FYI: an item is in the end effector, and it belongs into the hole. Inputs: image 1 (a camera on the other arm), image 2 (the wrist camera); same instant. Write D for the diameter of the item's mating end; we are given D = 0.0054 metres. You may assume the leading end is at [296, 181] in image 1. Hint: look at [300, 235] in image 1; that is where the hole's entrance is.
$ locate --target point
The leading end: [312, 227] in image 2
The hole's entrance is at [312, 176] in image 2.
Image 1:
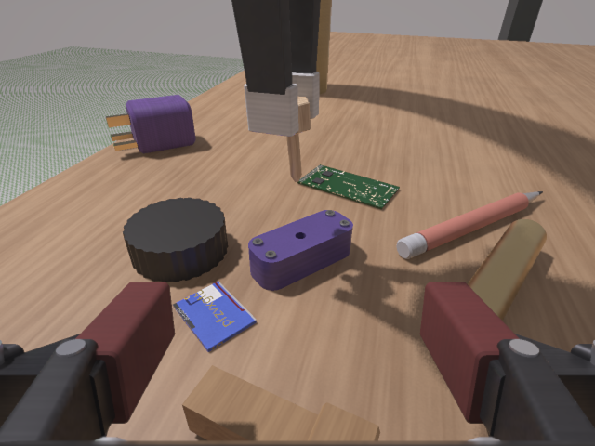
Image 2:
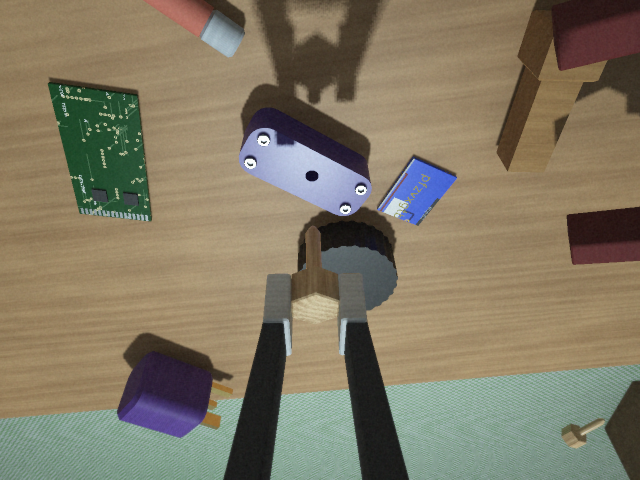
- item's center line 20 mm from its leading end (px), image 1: [293, 139]
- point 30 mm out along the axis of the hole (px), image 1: [301, 182]
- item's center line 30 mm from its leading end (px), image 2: [314, 293]
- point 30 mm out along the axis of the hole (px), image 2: [312, 221]
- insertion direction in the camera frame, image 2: [-0.01, -0.66, 0.75]
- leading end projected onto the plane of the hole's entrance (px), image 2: [312, 180]
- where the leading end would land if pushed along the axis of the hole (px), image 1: [295, 234]
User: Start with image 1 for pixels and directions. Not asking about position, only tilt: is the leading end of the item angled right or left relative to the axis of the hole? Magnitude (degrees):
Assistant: right, 5°
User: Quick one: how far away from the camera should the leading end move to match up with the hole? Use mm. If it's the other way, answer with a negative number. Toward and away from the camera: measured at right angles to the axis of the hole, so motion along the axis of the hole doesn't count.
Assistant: -0.7
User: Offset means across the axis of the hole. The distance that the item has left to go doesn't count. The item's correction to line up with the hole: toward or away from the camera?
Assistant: Toward
